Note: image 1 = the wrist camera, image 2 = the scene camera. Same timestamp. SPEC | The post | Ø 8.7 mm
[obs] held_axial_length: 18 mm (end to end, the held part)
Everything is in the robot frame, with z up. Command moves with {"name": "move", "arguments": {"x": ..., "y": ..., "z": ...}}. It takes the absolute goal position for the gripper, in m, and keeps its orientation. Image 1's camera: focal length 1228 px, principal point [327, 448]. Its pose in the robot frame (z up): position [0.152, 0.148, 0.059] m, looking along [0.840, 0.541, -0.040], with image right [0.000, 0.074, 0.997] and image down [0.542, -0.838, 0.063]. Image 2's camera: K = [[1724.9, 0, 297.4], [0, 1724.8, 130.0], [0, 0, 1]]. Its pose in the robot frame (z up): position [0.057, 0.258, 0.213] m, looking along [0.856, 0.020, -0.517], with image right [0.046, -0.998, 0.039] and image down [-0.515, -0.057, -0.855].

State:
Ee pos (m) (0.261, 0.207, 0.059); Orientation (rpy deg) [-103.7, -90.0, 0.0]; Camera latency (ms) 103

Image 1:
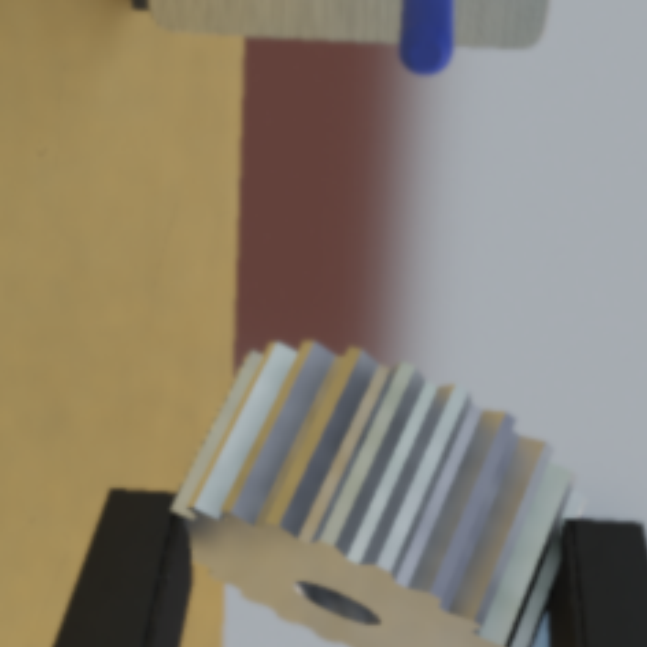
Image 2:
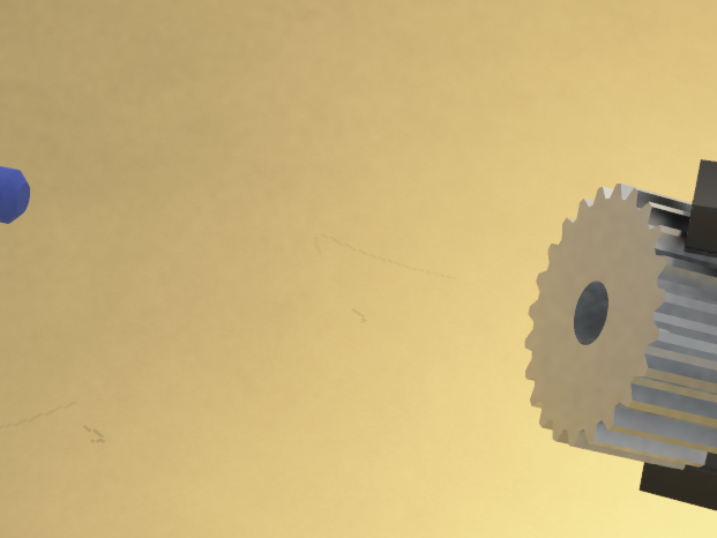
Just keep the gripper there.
{"name": "move", "arguments": {"x": 0.261, "y": 0.207, "z": 0.059}}

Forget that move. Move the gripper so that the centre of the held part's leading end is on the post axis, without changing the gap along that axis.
{"name": "move", "arguments": {"x": 0.260, "y": 0.207, "z": 0.060}}
